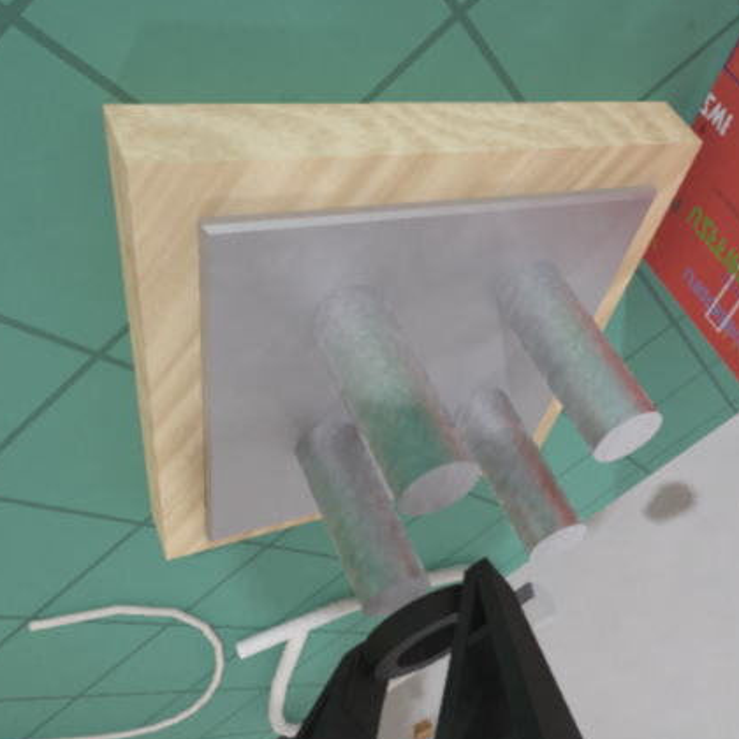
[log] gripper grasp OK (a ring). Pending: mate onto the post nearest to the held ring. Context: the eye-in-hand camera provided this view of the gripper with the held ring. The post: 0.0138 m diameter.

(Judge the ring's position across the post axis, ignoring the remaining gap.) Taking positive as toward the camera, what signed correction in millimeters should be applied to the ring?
+4 mm

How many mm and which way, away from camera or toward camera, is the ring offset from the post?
4 mm away from the camera.

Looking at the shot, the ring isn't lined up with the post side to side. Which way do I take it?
Left

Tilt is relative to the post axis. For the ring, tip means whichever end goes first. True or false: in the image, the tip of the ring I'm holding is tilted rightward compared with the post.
False

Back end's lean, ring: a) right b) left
a

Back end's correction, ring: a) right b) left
b
